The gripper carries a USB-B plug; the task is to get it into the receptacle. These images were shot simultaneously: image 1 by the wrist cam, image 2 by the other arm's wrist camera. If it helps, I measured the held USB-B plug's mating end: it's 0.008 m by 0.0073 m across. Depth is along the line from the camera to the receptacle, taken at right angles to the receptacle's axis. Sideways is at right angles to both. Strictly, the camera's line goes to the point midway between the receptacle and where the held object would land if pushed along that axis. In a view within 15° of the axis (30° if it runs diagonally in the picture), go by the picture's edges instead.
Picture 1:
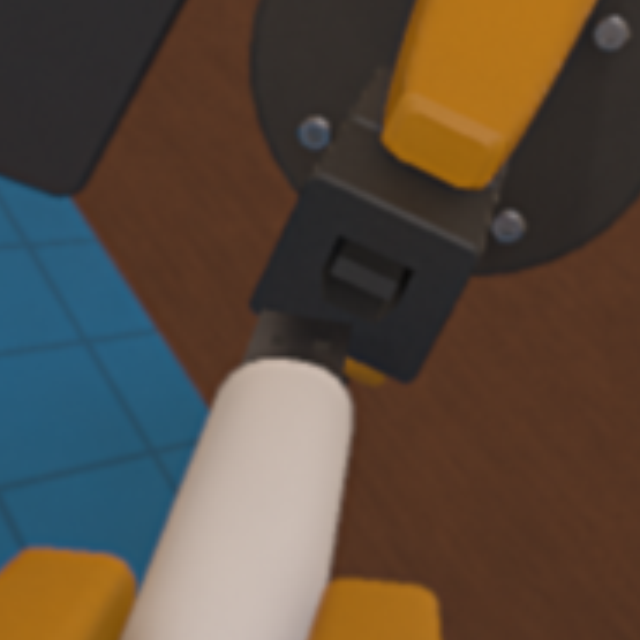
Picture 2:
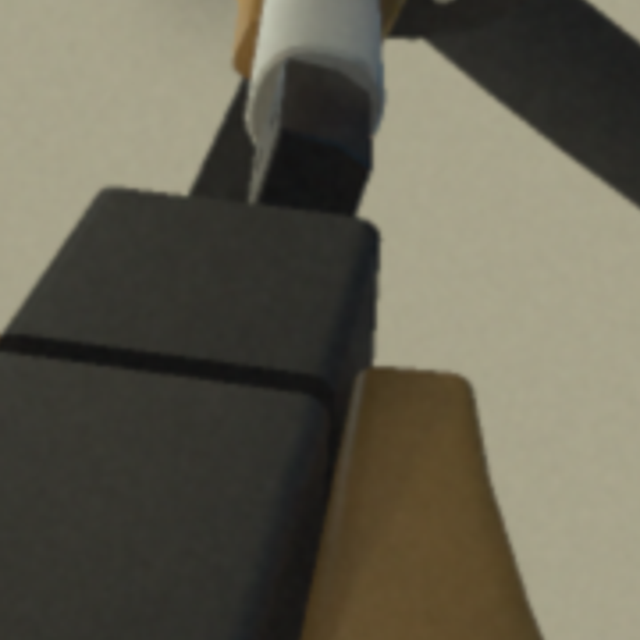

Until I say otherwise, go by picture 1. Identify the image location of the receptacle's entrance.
[362, 282]
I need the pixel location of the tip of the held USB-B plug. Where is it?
[301, 354]
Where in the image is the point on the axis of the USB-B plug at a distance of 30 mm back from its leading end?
[245, 559]
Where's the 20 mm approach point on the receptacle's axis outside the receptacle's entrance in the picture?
[304, 409]
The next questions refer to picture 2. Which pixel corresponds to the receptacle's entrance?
[236, 324]
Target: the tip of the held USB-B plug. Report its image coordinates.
[311, 191]
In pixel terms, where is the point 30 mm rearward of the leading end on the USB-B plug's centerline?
[320, 22]
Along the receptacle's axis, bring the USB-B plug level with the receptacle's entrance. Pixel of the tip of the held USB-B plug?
[268, 298]
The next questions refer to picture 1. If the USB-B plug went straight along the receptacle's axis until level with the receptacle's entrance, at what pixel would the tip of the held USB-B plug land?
[333, 288]
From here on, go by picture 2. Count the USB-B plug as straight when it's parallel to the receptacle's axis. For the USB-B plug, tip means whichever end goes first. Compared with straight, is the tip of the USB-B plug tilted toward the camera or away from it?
The tip is tilted 9° toward the camera.
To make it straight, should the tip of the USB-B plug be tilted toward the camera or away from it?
The tip should be tilted 9° away from the camera.
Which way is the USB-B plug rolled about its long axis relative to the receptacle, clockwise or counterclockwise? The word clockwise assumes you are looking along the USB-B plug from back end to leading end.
Counterclockwise
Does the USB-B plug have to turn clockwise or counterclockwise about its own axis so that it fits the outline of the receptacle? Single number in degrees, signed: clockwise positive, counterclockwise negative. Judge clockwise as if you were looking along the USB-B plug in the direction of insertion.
14
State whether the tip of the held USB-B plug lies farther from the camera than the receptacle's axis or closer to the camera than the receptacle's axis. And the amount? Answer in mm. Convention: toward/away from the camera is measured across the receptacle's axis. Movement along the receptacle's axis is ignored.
Closer, 2.7 mm
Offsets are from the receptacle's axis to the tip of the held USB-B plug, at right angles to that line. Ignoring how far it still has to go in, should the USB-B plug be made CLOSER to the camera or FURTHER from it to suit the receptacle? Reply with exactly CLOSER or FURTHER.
FURTHER
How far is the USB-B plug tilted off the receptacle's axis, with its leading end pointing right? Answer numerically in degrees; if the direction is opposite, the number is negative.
10
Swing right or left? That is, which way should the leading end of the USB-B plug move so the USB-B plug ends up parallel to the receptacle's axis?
Left
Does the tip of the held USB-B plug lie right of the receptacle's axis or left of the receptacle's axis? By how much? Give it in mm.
Right, 1.2 mm
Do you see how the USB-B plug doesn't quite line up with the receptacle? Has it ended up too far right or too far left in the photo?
It's ended up too far right.
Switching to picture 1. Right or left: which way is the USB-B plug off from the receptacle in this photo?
It's off to the left.
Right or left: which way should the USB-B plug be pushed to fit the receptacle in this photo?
It should be pushed to the right.
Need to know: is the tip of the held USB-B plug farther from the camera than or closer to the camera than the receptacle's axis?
Farther
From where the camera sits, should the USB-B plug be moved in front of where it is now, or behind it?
in front
